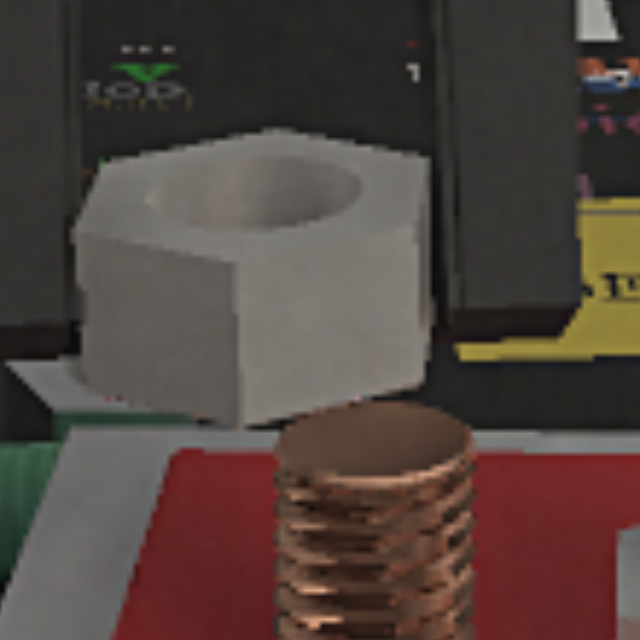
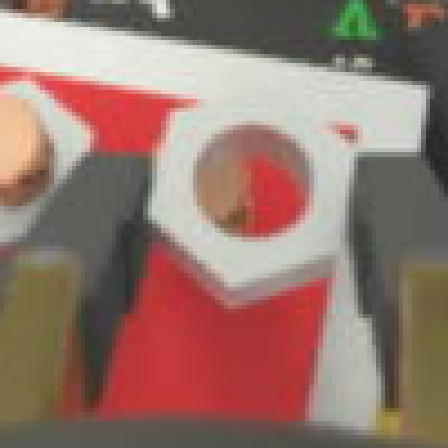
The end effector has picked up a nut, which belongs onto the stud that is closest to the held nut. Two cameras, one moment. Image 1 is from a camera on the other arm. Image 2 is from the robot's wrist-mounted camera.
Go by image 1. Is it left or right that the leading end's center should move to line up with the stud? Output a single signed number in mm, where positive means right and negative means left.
8.5

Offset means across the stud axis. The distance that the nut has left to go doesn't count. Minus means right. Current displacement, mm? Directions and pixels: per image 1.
8.5 mm

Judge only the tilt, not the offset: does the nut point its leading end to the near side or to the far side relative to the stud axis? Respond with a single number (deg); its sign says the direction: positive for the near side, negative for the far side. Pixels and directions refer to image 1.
0

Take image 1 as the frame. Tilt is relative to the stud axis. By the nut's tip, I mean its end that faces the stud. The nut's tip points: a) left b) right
b

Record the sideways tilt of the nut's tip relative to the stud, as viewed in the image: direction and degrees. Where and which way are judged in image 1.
Right, 2°

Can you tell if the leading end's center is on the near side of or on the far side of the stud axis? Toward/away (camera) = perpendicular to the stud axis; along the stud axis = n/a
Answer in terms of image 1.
far side

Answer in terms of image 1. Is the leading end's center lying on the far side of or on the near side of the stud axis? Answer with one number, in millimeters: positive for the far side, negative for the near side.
6.3
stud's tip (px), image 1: (375,438)
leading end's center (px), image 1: (264,352)
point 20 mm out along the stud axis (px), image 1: (376,201)
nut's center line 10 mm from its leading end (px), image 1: (259,235)
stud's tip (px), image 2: (196,174)
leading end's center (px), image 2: (249,210)
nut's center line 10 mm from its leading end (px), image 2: (252,189)
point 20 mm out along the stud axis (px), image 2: (190,127)
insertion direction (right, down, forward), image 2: [-0.01, 0.35, 0.94]
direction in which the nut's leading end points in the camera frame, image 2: [-0.05, 0.35, 0.94]
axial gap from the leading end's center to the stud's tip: 4.9 mm
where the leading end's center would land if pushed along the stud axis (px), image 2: (249,220)
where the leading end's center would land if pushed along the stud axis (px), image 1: (265,409)

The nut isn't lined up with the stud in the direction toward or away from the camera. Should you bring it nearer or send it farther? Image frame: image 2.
Farther
